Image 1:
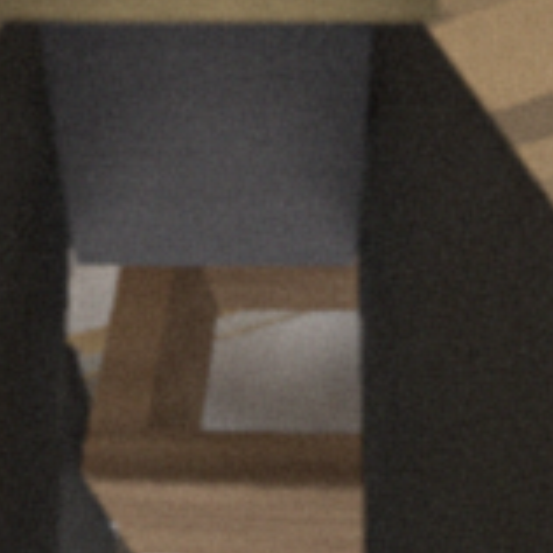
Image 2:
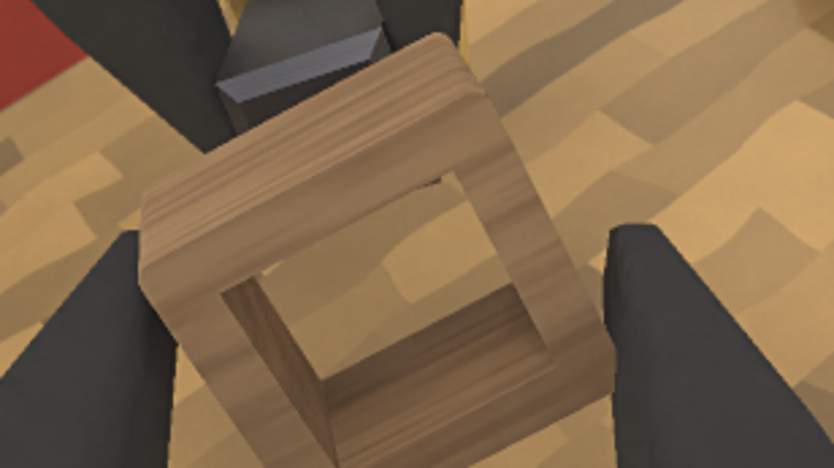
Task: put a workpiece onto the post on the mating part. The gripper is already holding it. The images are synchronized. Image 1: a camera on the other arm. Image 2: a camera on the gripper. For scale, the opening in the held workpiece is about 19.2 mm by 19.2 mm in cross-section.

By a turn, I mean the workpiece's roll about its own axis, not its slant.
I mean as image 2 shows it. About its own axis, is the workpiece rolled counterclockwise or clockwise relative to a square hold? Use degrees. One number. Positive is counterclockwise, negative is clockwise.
+26
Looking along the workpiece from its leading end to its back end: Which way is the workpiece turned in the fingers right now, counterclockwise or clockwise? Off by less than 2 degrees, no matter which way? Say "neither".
Clockwise
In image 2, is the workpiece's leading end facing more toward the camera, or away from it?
Away
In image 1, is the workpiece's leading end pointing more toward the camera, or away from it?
Toward
